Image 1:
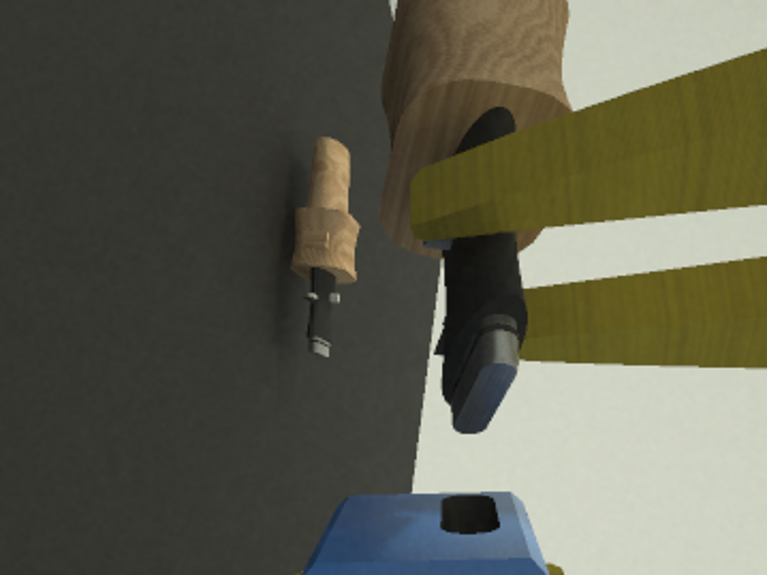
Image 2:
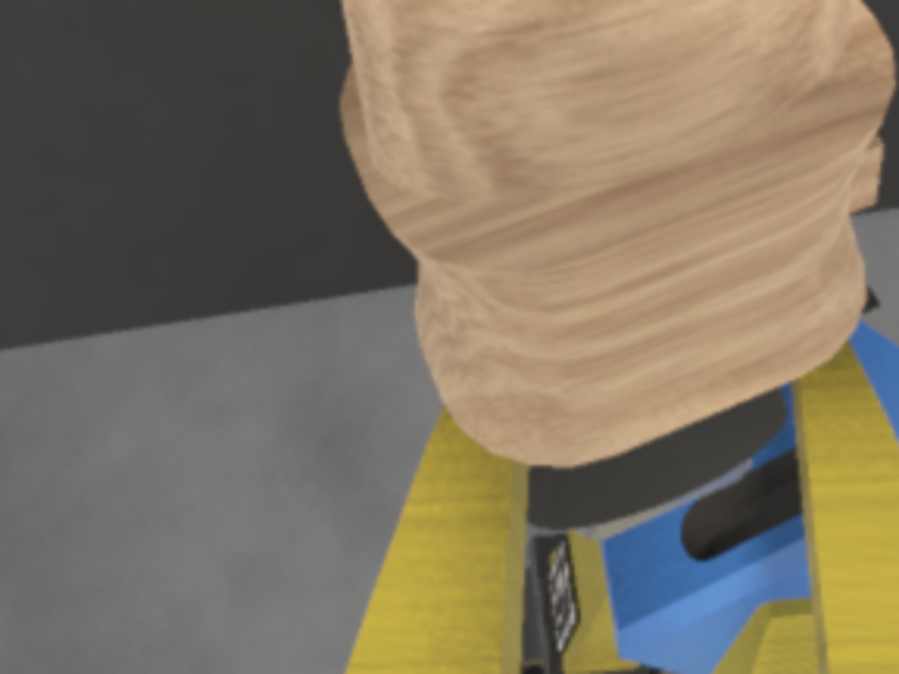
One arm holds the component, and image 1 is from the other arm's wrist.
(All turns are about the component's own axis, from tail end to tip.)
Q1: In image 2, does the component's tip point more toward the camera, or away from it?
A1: Away

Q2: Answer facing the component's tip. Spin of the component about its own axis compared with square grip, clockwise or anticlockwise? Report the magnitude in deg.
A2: Clockwise, 23 deg

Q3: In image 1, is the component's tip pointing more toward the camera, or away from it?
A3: Toward

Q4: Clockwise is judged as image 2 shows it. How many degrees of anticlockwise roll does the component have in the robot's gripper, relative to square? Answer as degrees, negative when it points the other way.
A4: 23

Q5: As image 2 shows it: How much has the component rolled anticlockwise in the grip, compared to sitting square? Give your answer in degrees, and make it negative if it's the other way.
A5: 23

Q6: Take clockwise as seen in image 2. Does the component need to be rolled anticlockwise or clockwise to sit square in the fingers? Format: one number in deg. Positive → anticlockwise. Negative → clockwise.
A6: -23
